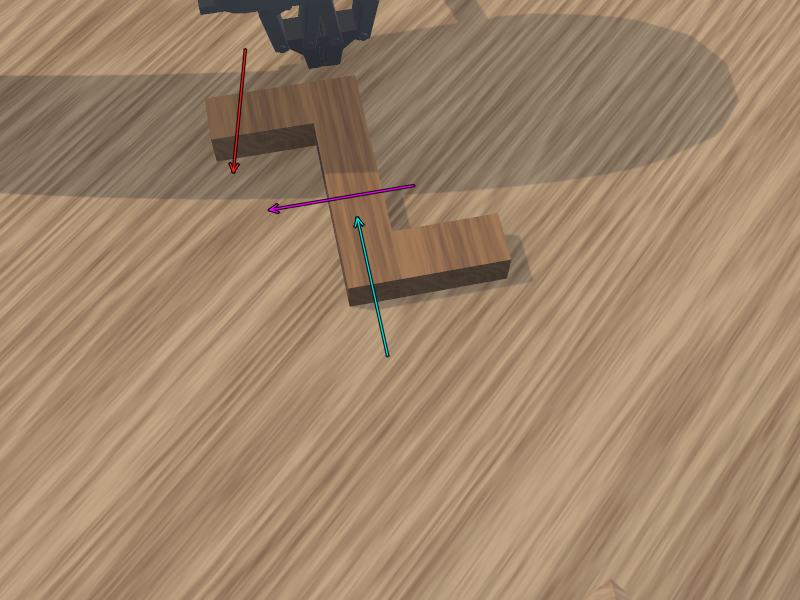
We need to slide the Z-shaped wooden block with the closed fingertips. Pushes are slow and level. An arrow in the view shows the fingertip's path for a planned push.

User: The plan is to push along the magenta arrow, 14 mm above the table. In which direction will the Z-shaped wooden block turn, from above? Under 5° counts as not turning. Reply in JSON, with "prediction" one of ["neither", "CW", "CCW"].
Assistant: {"prediction": "CW"}
